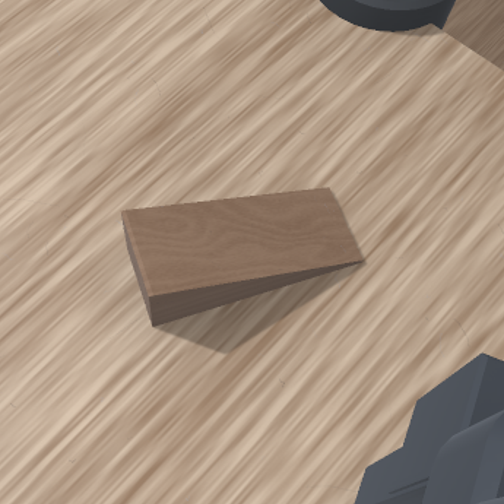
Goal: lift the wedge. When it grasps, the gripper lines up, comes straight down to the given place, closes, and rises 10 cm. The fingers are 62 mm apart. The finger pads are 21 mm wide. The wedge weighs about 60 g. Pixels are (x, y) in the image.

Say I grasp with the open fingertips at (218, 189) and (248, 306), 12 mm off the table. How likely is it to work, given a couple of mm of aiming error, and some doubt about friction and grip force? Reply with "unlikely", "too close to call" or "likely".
likely
